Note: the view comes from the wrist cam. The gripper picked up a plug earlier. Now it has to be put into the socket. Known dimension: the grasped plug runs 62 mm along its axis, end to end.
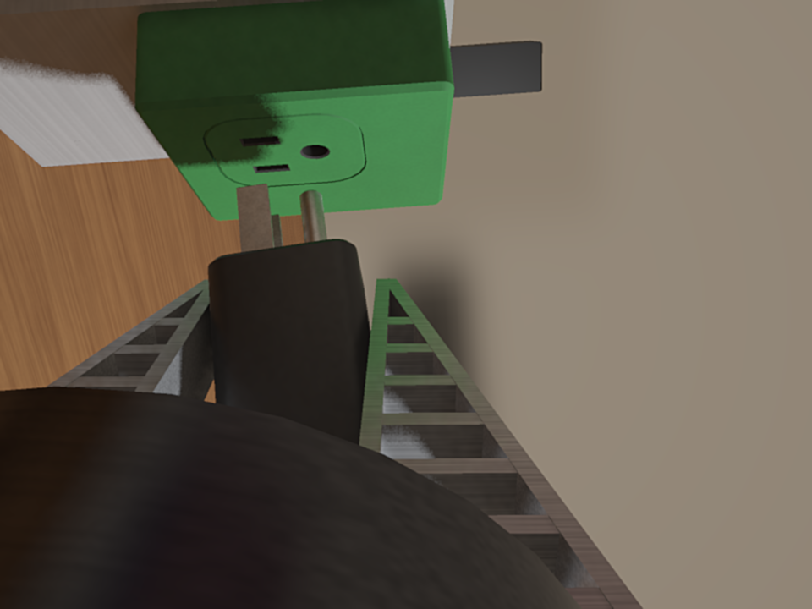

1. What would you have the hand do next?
Swing the plug's back end 4° to the left and 7° away from the viewer, pivoting on its leading end. Move the plug 2 mm to the right and 4 mm away from the viewer. Then push it straight in.
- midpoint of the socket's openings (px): (289, 153)
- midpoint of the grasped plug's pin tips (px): (282, 198)
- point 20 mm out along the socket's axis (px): (292, 237)
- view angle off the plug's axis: 58°
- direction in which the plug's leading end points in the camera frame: [-0.16, -0.92, 0.36]
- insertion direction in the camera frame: [-0.08, -0.96, 0.26]
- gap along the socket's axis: 13 mm
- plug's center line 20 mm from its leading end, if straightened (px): (285, 287)
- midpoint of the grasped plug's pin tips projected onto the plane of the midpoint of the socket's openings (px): (281, 144)
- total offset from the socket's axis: 4 mm
